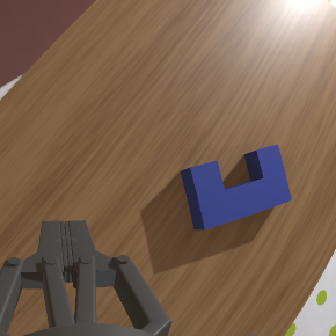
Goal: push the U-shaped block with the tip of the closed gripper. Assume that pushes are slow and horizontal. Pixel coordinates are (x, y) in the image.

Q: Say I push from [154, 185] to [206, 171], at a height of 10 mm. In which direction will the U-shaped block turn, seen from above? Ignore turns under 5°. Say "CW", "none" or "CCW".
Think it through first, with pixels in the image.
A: In the image, it goes mostly right.
The center of mass is at [239, 190].
The push's line passes above the center of mass.
Pushing right, above the center of mass, turns it clockwise.
Answer: CW
